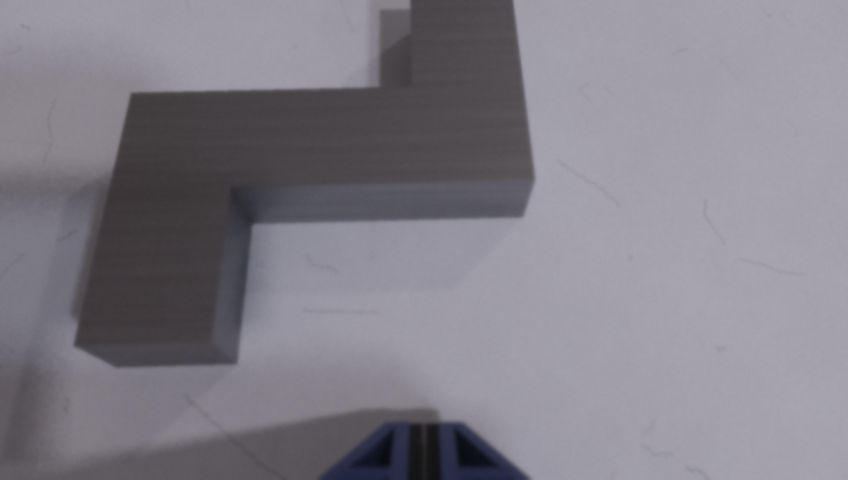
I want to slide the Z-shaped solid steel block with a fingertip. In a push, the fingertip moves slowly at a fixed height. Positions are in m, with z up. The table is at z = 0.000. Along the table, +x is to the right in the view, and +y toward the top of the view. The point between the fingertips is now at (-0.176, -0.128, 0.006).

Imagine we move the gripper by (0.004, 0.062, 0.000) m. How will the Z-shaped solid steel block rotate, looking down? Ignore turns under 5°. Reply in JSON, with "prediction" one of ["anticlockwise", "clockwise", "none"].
{"prediction": "anticlockwise"}

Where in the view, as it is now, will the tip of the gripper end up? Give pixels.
(443, 138)

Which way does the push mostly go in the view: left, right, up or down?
up

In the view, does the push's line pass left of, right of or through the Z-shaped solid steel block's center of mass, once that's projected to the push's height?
Right of it
